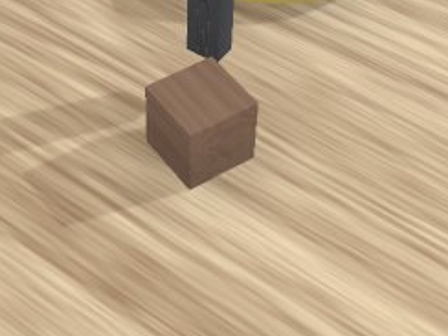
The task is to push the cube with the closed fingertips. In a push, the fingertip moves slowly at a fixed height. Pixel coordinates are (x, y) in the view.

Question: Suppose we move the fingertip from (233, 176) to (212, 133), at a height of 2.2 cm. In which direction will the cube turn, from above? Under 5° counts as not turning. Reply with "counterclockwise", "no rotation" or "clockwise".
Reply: no rotation
